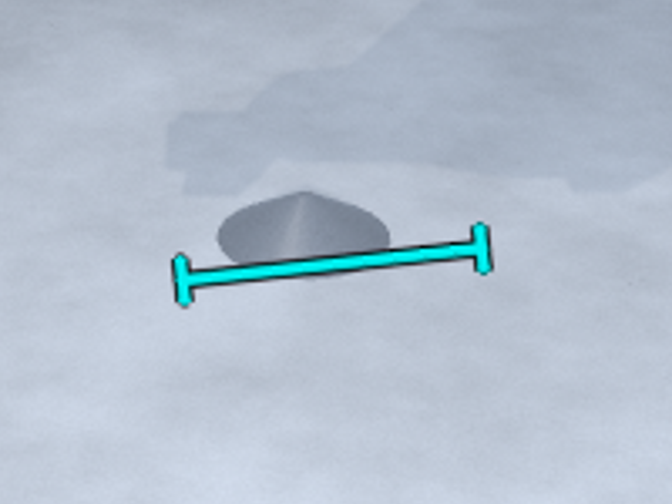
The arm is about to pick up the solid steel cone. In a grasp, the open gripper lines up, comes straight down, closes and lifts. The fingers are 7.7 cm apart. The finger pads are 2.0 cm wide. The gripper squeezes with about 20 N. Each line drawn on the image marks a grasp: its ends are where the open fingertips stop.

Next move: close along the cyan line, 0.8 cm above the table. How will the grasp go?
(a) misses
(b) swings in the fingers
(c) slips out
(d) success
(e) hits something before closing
a
